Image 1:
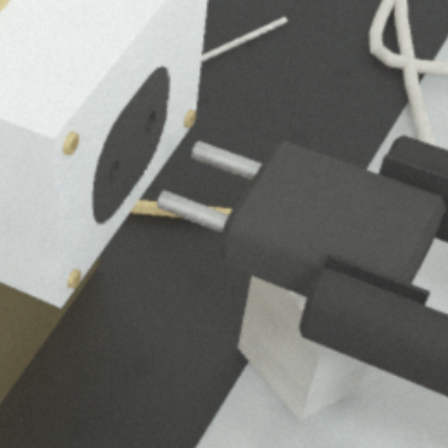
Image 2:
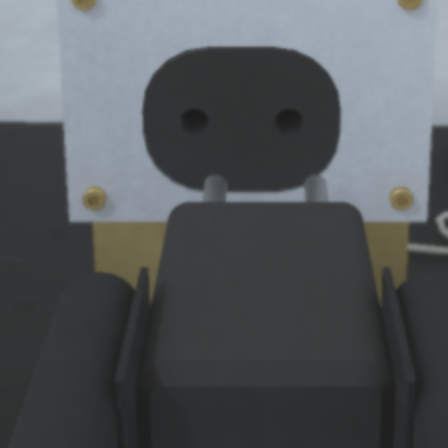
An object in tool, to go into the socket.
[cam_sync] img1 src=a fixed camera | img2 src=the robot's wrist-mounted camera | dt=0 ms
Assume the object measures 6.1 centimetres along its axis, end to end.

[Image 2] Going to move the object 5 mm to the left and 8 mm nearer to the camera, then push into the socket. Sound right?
Yes. It's already straight, so go ahead.
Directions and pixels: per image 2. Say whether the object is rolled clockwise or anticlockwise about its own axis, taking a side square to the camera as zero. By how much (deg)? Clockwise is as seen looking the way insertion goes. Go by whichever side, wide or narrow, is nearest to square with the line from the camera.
0°
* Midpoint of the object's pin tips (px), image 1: (177, 173)
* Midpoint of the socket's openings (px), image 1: (132, 146)
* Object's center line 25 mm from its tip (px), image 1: (271, 209)
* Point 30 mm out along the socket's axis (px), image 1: (248, 189)
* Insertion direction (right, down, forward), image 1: [-0.87, -0.41, 0.29]
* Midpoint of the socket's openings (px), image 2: (241, 121)
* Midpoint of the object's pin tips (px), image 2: (265, 183)
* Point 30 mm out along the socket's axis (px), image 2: (237, 198)
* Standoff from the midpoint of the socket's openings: 10 mm
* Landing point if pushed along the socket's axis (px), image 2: (265, 159)
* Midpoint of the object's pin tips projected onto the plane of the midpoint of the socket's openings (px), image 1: (140, 159)
